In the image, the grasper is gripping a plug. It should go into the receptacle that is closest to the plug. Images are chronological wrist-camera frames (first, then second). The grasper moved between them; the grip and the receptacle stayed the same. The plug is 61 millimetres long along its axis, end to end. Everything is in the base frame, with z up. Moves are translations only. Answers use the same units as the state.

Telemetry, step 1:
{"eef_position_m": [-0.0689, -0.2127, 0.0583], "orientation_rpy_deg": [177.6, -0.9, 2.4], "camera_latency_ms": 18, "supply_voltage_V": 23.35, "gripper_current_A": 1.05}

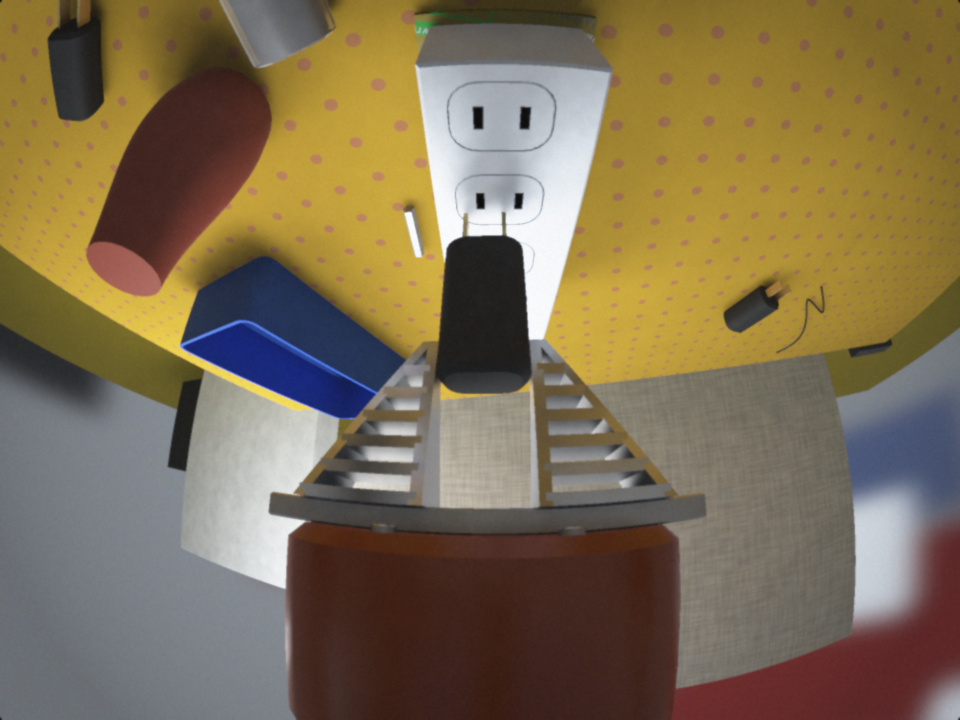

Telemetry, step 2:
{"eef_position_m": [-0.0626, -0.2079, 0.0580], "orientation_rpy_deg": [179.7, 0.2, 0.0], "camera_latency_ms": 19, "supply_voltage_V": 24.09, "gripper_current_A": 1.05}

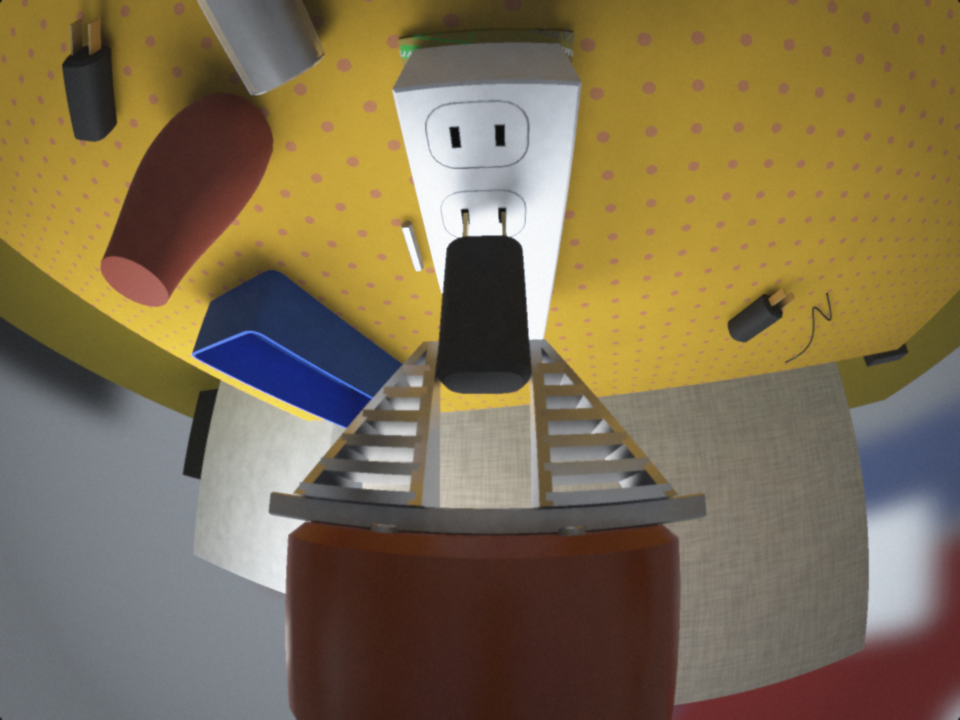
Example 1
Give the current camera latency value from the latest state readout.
19 ms
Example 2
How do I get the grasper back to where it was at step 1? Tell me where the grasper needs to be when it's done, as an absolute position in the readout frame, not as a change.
[-0.0689, -0.2127, 0.0583]
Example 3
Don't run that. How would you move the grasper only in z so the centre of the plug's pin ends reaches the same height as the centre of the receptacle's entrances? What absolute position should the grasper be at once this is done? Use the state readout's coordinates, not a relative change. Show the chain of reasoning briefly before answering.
Now at [-0.0626, -0.2079, 0.0580]
Move by [0.0000, 0.0000, -0.0012]
x: -0.0626 + 0.0000 = -0.0626
y: -0.2079 + 0.0000 = -0.2079
z: 0.0580 - 0.0012 = 0.0568
So: [-0.0626, -0.2079, 0.0568]
